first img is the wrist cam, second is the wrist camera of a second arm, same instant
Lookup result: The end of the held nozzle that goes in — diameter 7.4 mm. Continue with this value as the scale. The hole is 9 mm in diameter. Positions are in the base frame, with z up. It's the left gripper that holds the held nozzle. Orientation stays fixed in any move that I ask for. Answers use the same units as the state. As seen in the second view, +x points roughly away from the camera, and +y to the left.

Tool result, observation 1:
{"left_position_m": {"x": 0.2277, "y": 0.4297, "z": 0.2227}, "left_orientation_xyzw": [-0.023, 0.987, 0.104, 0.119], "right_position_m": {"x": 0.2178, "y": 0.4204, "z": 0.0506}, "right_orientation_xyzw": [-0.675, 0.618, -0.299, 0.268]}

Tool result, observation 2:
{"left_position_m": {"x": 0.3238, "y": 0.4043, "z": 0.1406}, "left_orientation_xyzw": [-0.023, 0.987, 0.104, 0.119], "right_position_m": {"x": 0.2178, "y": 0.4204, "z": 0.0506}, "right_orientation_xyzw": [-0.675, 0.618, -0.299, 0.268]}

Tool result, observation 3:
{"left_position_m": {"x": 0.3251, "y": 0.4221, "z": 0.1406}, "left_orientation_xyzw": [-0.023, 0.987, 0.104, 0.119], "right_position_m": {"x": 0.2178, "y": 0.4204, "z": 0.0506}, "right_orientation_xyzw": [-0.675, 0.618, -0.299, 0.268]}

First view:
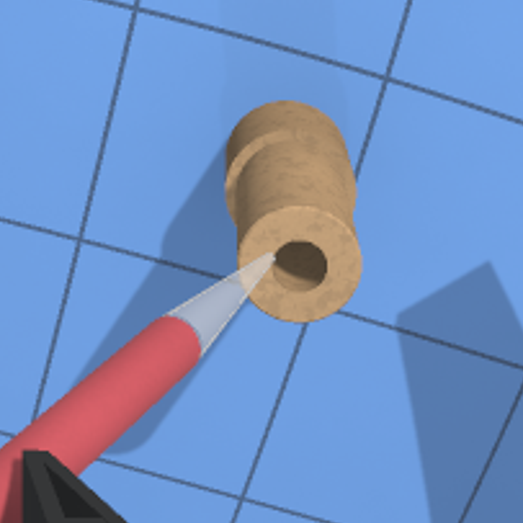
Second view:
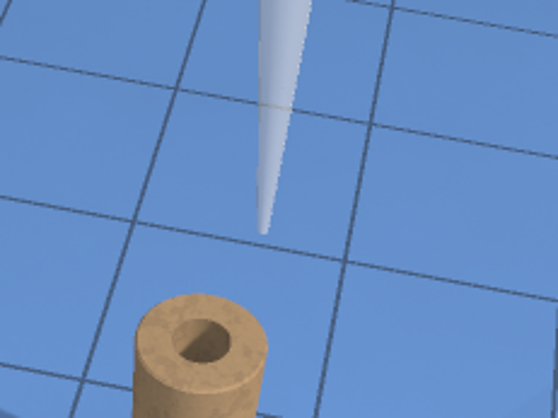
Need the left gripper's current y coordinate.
0.4221
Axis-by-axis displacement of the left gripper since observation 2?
{"x": 0.0013, "y": 0.0178, "z": 0.0000}
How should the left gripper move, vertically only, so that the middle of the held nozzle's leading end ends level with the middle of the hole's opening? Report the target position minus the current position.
{"x": 0.0000, "y": 0.0000, "z": -0.0151}
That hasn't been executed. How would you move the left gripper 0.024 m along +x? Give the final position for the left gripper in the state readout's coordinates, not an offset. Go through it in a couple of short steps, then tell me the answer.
Now at {"x": 0.3251, "y": 0.4221, "z": 0.1406}
Move by {"x": 0.0240, "y": 0.0000, "z": 0.0000}
x: 0.3251 + 0.0240 = 0.3491
y: 0.4221 + 0.0000 = 0.4221
z: 0.1406 + 0.0000 = 0.1406
=> {"x": 0.3491, "y": 0.4221, "z": 0.1406}
